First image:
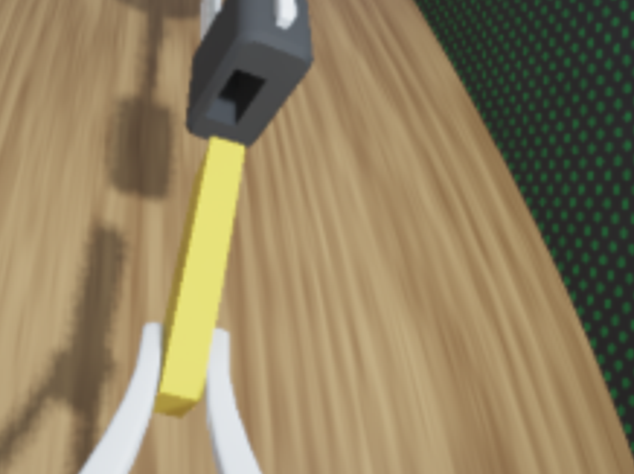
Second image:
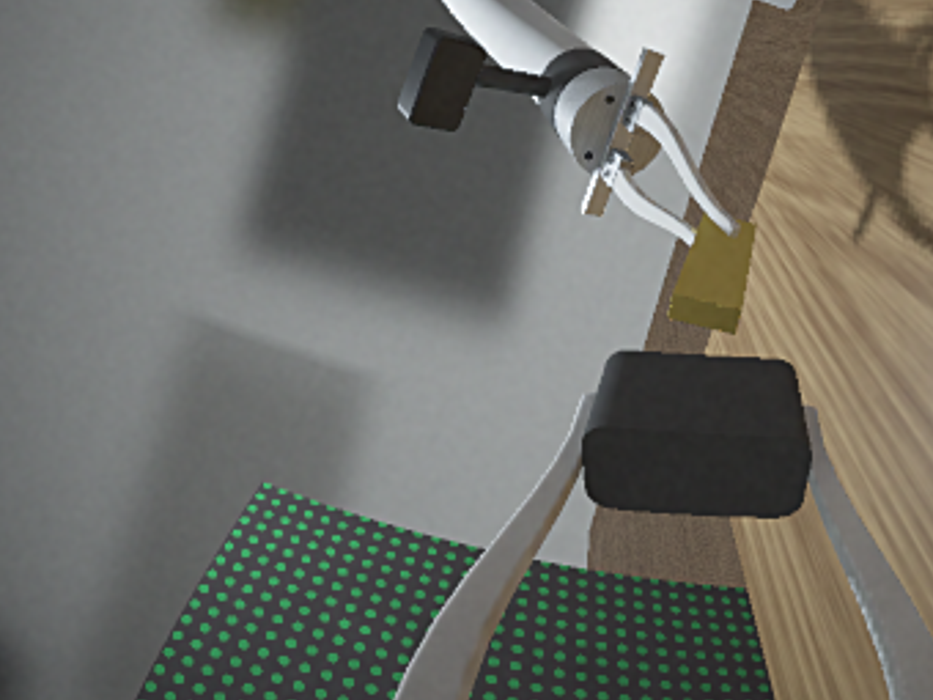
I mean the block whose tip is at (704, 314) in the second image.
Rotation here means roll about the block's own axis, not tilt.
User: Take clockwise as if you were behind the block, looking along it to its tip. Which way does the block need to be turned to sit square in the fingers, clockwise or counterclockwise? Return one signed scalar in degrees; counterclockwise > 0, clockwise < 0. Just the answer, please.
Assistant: +11

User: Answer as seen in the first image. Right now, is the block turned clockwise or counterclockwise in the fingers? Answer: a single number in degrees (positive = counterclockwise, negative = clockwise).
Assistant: -11

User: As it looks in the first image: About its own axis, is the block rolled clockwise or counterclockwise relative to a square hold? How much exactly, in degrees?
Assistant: Clockwise, 11 deg
